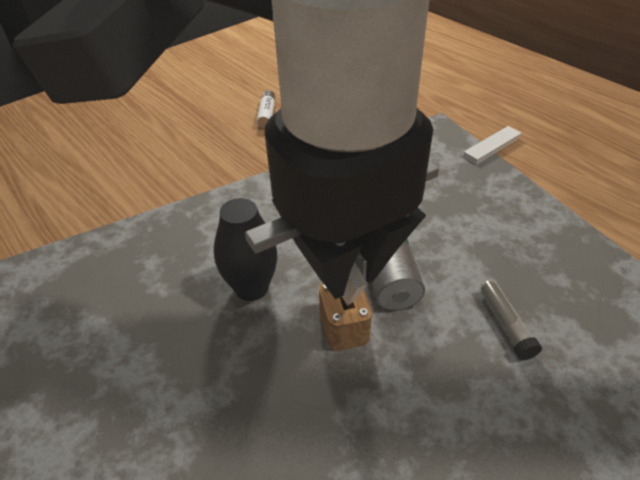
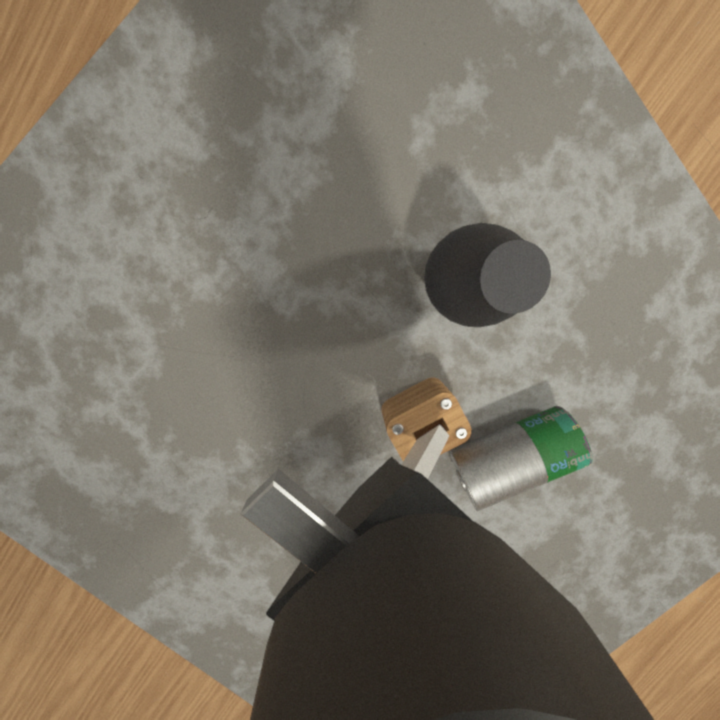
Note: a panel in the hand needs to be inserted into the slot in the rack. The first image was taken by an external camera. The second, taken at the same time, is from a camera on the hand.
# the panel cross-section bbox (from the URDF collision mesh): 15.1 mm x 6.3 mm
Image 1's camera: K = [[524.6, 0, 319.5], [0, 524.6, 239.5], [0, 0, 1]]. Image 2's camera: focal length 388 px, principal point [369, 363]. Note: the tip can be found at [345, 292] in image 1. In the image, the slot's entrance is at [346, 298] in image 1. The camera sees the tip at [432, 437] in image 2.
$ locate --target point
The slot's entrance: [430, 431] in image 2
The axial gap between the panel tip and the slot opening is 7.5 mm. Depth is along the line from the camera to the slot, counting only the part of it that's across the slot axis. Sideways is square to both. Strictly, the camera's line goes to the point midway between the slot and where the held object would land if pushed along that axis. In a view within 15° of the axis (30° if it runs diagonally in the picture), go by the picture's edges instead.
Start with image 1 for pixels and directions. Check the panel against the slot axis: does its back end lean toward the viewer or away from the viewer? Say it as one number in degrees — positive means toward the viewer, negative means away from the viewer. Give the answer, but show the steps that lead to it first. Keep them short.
If it were straight, the panel would be seen about 39° from end-on
It's seen about 9° from end-on
Its back end leans 39 - 9 = 30° toward the viewer, so its tip points away from the viewer
=> 30

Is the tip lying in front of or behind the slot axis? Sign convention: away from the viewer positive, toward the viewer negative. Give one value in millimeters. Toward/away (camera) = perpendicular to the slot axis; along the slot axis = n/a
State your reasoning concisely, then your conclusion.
Image 1: tip at [345, 292], slot at [346, 298]
Image 2: tip at [432, 437], slot at [430, 431]
Let g be the gap along the axis, d the offset away from image 1's camera, and s the offset to the right in image 1
s ≈ -0.5 mm
In image 1 it looks 4.1 mm out along the axis: 0.62 g + 0.78 d = 4.1
In image 2 it looks -0.5 mm across the axis (right is positive): 0.96 d - 0.28 s = -0.5
Solving: g = 7.5 mm, d = -0.7 mm
=> -0.7

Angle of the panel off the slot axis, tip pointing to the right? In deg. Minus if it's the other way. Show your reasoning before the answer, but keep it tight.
Tip at [345, 292]
50 mm back along its center line: [352, 278]
If it were straight, that would be at [346, 234]
The difference has a component of 6.3 px to the right
At about 1.87 px/mm, that's 6.3 / 1.87 = 3.4 mm
Its back end leans asin(3.4 / 50) = 4° that way, so its tip points to the left
=> -4

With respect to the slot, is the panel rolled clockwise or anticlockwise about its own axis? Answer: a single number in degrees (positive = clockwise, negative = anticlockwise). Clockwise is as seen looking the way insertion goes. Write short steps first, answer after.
Across its tip, its midline runs from [339, 281] to [351, 302]
Matched to the slot, that would run from [342, 280] to [348, 304]
So it's rolled about 17° anticlockwise
=> -17

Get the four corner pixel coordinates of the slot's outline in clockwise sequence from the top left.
[336, 290], [348, 288], [355, 307], [343, 310]

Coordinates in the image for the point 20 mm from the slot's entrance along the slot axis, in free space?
[346, 278]

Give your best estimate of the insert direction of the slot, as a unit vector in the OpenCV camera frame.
[0.02, 0.71, 0.71]

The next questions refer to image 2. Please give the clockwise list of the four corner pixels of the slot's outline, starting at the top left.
[411, 433], [442, 417], [449, 430], [419, 446]

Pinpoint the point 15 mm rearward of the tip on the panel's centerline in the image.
[422, 456]

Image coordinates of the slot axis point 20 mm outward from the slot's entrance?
[441, 450]

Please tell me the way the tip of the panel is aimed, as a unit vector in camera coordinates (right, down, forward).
[0.43, -0.37, 0.83]

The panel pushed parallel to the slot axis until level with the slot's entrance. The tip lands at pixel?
[429, 431]

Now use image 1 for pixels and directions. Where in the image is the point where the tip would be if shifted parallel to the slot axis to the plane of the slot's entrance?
[345, 299]
